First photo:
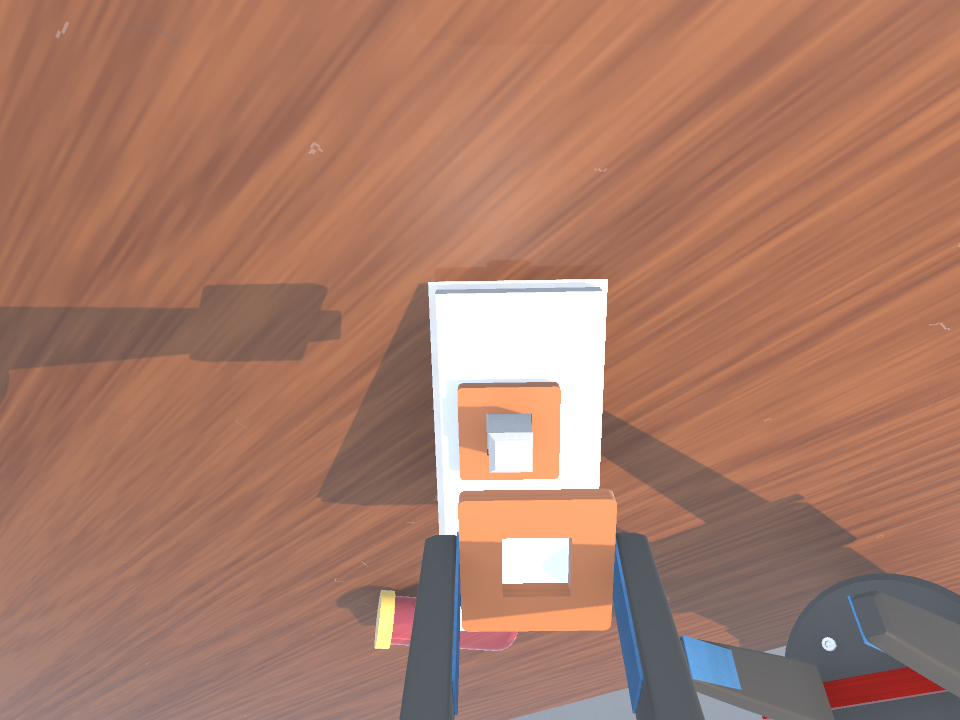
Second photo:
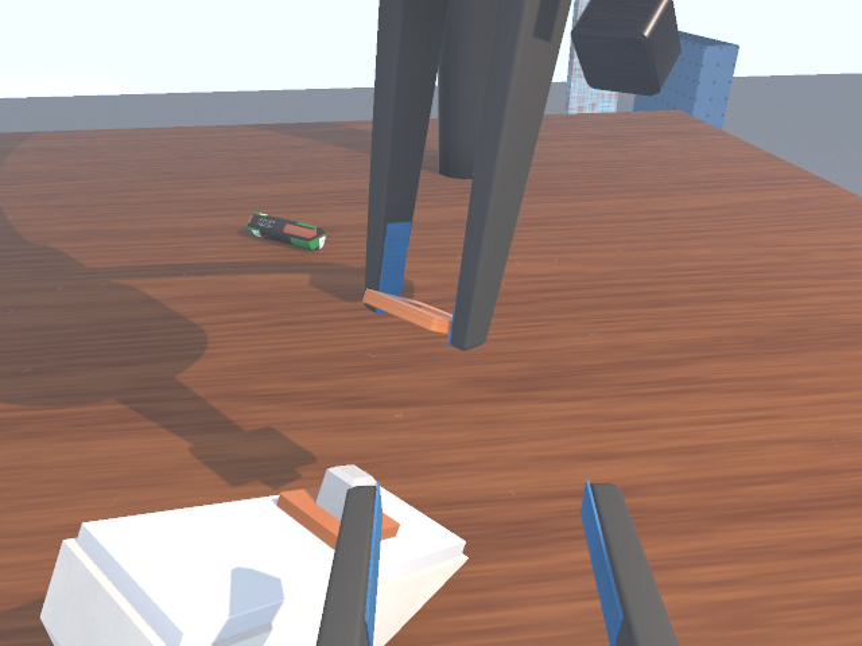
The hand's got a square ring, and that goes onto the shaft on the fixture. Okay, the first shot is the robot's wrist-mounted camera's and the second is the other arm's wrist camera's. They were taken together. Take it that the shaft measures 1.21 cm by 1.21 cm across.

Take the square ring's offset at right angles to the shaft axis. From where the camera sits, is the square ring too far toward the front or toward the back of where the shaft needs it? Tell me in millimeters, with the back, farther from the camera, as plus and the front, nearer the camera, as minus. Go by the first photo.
-4.6 mm
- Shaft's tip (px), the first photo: (510, 455)
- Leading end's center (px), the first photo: (535, 555)
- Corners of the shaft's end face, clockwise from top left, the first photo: (494, 441), (526, 441), (526, 469), (495, 469)
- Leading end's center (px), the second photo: (423, 321)
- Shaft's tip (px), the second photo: (354, 471)
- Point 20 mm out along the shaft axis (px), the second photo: (373, 413)
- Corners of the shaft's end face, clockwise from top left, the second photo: (335, 466), (353, 464), (372, 476), (354, 478)
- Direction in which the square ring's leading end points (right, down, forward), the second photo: [-0.33, 0.94, 0.09]
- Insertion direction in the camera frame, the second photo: [-0.33, 0.94, 0.09]
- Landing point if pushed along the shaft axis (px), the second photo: (370, 474)
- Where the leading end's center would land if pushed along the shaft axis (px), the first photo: (522, 439)
